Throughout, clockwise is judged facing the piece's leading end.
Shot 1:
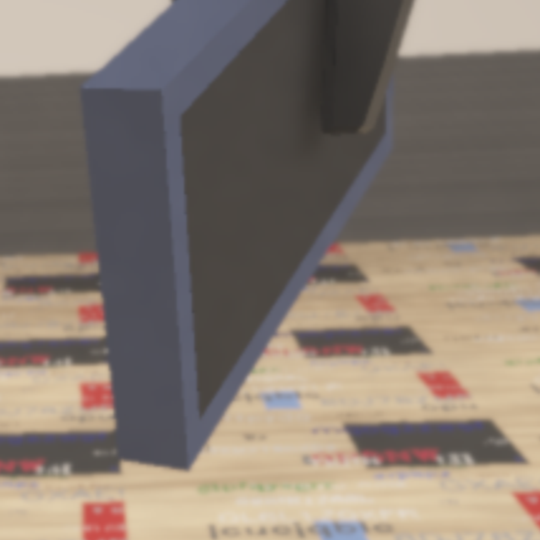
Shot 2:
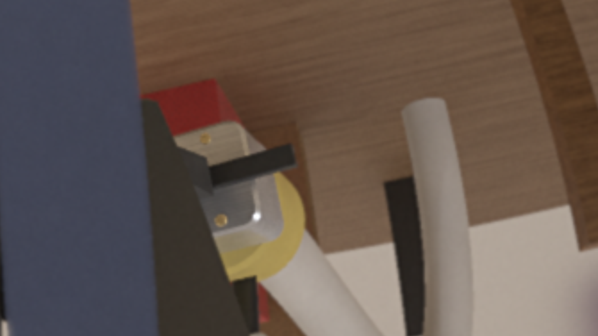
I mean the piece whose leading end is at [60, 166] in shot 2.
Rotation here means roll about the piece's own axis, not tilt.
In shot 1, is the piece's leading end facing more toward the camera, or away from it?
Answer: toward
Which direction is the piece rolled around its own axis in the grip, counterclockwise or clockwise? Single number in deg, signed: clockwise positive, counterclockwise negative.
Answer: +4.5
